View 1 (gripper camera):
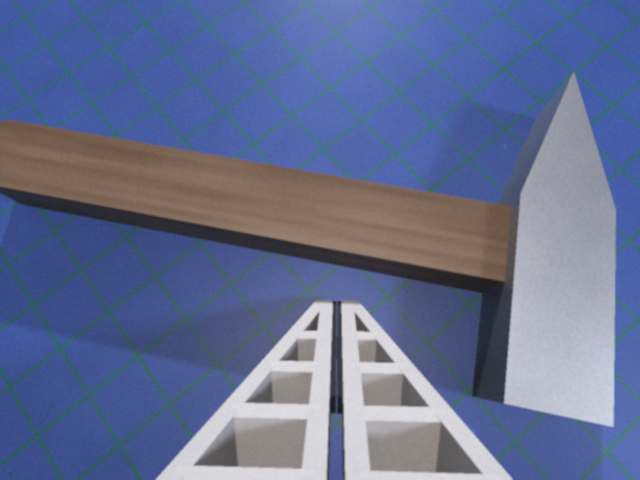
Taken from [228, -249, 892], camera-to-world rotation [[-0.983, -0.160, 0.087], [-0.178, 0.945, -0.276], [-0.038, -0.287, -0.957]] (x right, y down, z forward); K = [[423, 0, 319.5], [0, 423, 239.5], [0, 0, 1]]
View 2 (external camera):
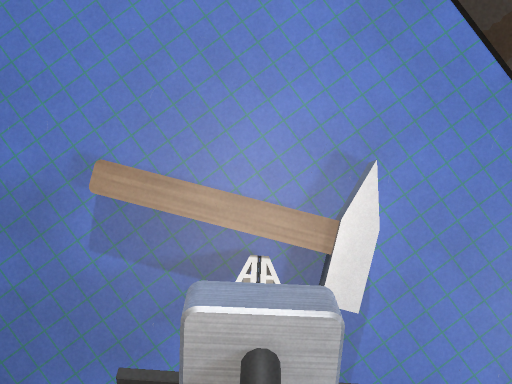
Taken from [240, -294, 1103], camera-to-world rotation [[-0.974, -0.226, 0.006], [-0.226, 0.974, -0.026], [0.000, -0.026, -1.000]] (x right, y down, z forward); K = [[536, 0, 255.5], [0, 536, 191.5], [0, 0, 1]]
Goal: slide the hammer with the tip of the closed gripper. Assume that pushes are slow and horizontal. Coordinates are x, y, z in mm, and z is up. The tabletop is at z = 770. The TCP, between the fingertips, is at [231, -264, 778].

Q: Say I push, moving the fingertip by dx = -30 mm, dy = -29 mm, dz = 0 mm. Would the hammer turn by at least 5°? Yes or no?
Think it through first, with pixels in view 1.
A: The push goes from [337, 307] to [458, 225].
In view 1, it goes mostly right.
The center of mass is at [509, 260]. Projected to the push's height, it's at [504, 263].
The push's line passes above the center of mass.
Pushing right, above the center of mass, turns it clockwise.
Answer: Yes

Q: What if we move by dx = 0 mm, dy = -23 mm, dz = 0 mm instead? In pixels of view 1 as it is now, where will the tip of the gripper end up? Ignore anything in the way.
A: [350, 227]

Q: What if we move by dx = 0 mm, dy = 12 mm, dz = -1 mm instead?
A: [329, 351]
